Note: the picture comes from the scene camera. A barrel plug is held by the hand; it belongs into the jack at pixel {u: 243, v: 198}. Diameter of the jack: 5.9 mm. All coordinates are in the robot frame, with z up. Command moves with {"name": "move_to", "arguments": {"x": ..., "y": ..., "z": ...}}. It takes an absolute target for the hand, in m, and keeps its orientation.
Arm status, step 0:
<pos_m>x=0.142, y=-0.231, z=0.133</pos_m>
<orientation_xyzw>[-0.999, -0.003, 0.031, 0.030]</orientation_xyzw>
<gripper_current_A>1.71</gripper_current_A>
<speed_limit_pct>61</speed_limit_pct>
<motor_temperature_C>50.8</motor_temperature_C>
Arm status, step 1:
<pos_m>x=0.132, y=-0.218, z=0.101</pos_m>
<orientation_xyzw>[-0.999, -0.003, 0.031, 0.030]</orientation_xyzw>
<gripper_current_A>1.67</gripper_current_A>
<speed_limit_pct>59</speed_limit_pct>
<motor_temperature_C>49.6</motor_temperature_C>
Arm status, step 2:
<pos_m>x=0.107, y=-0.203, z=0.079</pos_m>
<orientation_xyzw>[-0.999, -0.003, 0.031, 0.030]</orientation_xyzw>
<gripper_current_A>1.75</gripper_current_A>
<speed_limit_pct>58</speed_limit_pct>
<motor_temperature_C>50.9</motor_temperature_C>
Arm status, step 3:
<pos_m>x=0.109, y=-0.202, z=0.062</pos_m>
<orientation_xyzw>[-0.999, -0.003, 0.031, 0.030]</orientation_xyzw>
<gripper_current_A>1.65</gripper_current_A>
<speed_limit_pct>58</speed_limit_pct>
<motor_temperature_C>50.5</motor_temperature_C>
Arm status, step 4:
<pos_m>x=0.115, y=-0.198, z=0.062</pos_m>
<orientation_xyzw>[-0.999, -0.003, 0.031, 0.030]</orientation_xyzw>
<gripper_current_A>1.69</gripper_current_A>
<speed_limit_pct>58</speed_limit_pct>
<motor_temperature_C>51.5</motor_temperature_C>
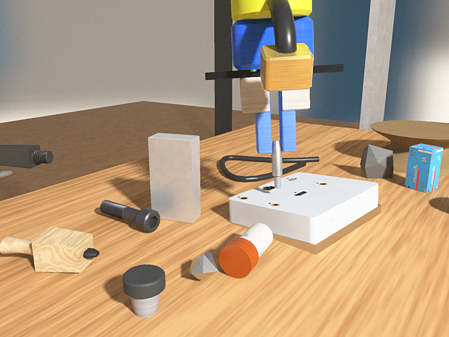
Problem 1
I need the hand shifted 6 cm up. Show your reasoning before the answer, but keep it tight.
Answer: Now at x=0.115, y=-0.198, z=0.062
Move by x=0.000, y=0.000, z=0.060
x: 0.115 + 0.000 = 0.115
y: -0.198 + 0.000 = -0.198
z: 0.062 + 0.060 = 0.122
Final answer: {"name": "move_to", "arguments": {"x": 0.115, "y": -0.198, "z": 0.122}}

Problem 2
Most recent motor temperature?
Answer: 51.5 C

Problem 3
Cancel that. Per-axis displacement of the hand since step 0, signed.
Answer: x=-0.027, y=0.033, z=-0.071

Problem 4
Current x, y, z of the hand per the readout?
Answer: x=0.115, y=-0.198, z=0.062
